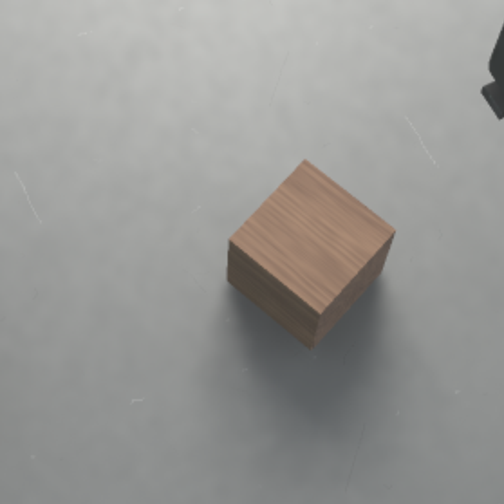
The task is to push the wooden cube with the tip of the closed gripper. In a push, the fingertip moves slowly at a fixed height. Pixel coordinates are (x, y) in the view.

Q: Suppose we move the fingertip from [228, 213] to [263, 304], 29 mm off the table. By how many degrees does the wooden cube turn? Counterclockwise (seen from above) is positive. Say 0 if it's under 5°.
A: 43
